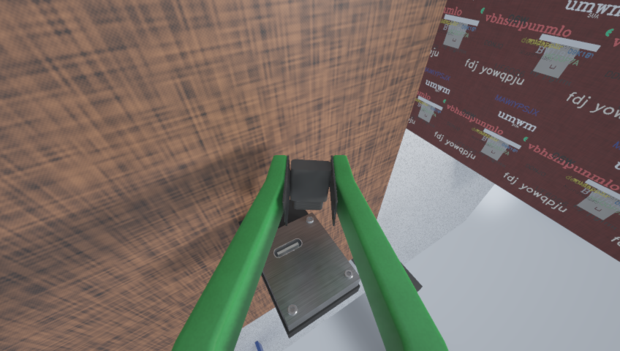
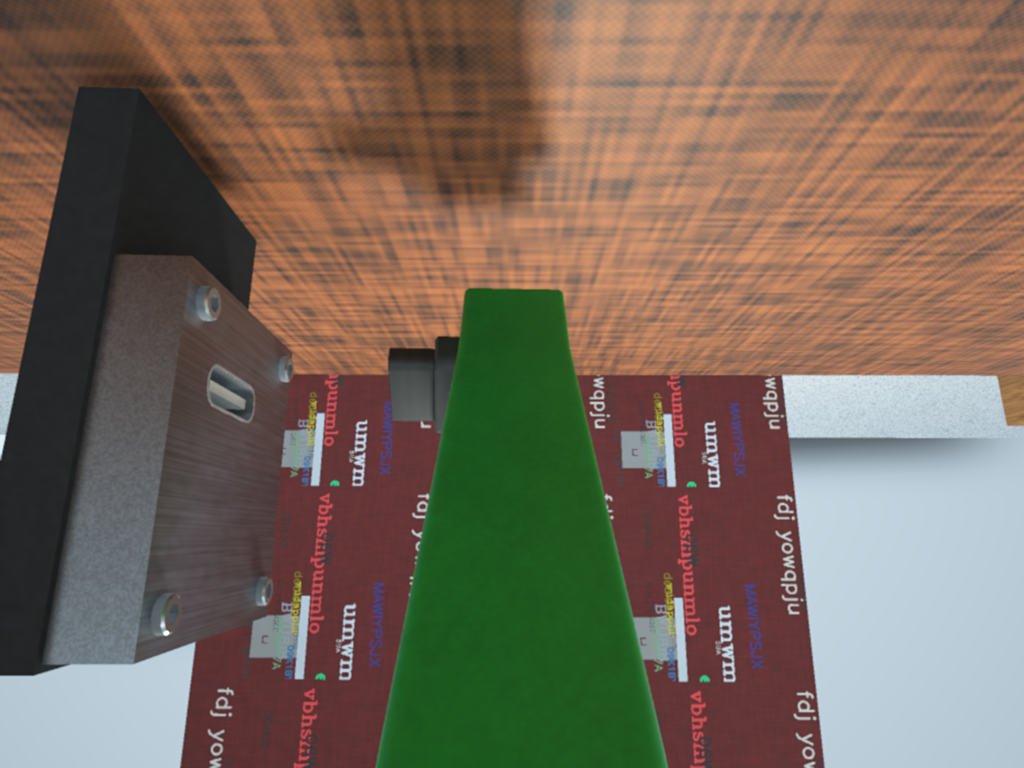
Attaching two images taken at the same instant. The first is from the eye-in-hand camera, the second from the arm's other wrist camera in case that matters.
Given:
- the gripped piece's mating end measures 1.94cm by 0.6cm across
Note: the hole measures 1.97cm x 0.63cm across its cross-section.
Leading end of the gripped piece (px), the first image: (307,206)
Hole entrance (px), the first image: (288,247)
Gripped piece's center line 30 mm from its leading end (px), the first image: (310,171)
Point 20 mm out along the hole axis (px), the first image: (286,231)
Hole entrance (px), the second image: (233,395)
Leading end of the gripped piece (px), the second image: (390,385)
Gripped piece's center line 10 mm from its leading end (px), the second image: (438,386)
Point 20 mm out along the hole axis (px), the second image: (346,397)
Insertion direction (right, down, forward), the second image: [-1.00, -0.01, -0.04]
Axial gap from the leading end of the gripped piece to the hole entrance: 24.8 mm
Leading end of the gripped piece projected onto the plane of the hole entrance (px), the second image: (272,383)
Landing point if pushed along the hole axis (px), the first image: (307,228)

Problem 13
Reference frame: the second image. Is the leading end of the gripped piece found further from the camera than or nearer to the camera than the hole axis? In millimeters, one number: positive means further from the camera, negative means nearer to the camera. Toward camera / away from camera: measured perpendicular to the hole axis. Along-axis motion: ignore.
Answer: +20.0

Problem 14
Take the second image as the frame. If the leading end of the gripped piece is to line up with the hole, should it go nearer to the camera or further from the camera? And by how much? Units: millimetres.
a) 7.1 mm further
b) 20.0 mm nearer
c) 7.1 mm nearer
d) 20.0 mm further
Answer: b

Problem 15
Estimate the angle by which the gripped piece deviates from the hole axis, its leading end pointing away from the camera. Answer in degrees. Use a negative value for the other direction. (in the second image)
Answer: -4

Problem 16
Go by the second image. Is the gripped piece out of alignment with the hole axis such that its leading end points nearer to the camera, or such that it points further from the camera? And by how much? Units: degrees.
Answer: Nearer, 4°

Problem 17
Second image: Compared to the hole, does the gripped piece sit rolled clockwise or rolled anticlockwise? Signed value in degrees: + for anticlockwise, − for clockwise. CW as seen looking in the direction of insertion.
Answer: -31

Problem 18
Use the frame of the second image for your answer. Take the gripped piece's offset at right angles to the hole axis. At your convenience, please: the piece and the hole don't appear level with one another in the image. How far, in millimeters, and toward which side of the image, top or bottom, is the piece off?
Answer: Toward the top, 2.4 mm

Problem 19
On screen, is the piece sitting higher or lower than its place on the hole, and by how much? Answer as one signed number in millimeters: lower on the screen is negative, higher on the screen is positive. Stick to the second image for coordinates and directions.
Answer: +2.4 mm
